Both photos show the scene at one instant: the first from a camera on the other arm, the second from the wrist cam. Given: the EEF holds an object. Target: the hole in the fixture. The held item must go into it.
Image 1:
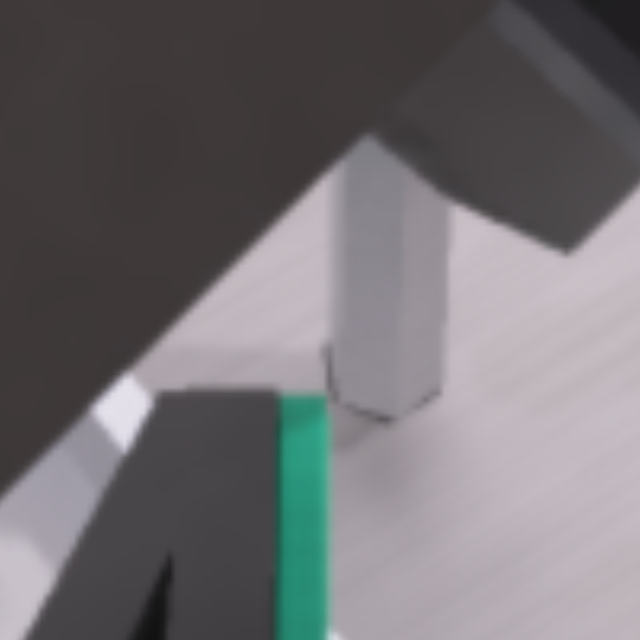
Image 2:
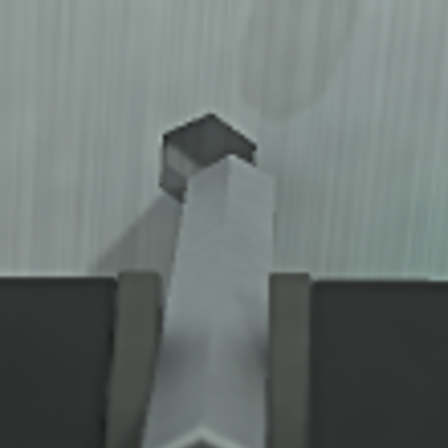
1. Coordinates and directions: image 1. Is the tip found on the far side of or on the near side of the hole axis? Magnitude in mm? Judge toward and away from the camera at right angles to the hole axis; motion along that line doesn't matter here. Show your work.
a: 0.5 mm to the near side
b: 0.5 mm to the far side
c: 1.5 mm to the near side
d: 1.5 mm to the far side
Image 1: tip at (385, 370), hole at (382, 368)
Image 2: tip at (232, 201), hole at (207, 165)
Let g be the gap along the axis, d the offset away from image 1's camera, and s the offset to the right in image 1
s ≈ 0.1 mm
In image 1 it looks -0.1 mm out along the axis: 0.5 g + 0.87 d = -0.1
In image 2 it looks 1.2 mm out along the axis: 0.22 g - 0.53 d - 0.82 s = 1.2
Solving: g = 2.3 mm, d = -1.5 mm
Answer: c
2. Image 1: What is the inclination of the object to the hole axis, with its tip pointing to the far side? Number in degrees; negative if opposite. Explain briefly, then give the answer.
Tip at (385, 370)
10 mm back along its center line: (389, 211)
If it were straight, that would be at (393, 208)
The difference has a component of 4.0 px to the near side
At about 28.0 px/mm, that's 4.0 / 28.0 = 0.1 mm
Its back end leans asin(0.1 / 10) = 1° that way, so its tip points to the far side
Answer: +1
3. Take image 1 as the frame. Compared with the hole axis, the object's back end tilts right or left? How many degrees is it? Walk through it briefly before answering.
Tip at (385, 370)
10 mm back along its center line: (389, 211)
If it were straight, that would be at (393, 208)
The difference has a component of 3.7 px left
At about 32.9 px/mm, that's 3.7 / 32.9 = 0.1 mm
Its back end leans asin(0.1 / 10) = 1° that way, so its tip points right
Answer: left, 1°
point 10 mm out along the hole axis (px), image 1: (390, 208)
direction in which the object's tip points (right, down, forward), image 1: [0.02, 0.49, 0.87]
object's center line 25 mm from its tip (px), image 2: (211, 407)
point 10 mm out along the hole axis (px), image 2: (197, 225)
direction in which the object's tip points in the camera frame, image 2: [-0.08, -0.42, 0.90]
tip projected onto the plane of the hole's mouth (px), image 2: (234, 188)
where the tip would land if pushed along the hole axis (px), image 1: (384, 405)
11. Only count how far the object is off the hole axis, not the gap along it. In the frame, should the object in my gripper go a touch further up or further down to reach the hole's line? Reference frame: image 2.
up
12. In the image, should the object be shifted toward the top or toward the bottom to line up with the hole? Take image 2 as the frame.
Toward the top
